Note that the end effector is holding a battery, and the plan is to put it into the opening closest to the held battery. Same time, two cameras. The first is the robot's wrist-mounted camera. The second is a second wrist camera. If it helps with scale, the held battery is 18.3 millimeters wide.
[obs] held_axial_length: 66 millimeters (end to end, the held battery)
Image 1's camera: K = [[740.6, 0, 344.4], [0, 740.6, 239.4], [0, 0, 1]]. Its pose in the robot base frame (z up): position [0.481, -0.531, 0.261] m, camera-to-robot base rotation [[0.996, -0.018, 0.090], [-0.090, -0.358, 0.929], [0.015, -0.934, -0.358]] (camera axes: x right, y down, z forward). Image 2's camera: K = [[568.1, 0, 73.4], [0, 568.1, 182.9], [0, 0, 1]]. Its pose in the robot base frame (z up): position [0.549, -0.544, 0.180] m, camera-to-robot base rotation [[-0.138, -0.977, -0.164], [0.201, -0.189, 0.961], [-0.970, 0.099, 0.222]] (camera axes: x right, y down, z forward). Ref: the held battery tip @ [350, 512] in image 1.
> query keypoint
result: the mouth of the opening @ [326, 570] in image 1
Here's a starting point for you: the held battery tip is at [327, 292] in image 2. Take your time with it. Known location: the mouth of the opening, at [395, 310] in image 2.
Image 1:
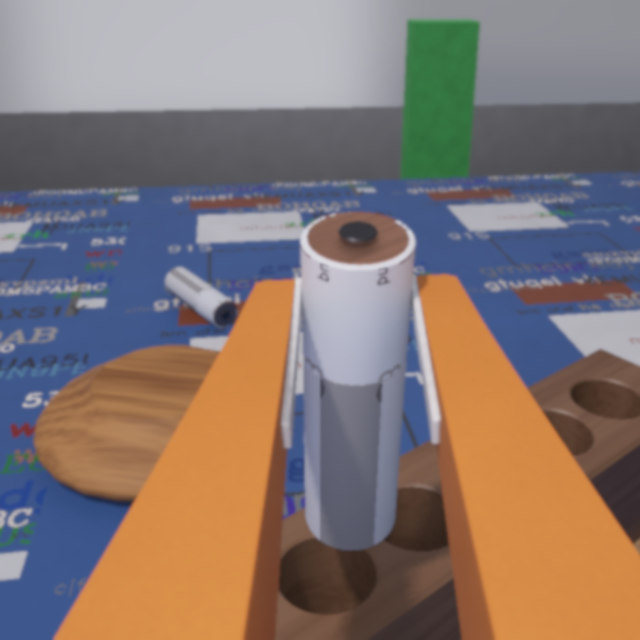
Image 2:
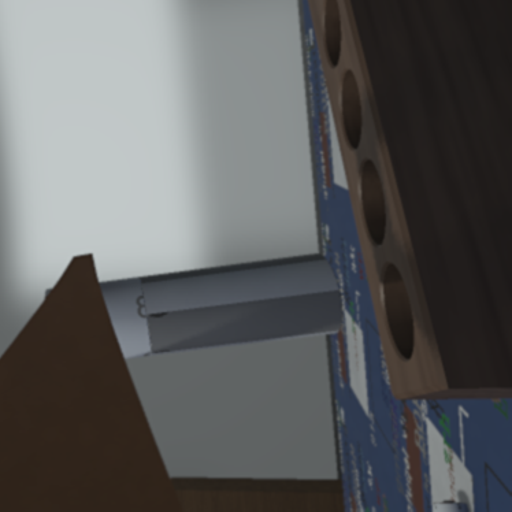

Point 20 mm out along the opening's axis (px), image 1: [327, 493]
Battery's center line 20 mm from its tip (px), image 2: [239, 303]
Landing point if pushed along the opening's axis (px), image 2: [393, 288]
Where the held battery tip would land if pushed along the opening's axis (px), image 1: [349, 566]
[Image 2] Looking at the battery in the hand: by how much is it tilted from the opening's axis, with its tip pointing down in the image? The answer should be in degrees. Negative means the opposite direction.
-4.4
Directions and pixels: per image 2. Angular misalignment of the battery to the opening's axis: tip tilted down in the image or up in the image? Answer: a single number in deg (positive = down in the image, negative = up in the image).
-4.4
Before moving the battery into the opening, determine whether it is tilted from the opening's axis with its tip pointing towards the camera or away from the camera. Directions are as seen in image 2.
Away
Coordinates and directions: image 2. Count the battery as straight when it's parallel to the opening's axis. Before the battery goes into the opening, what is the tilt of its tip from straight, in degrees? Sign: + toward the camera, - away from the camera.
-8.2°
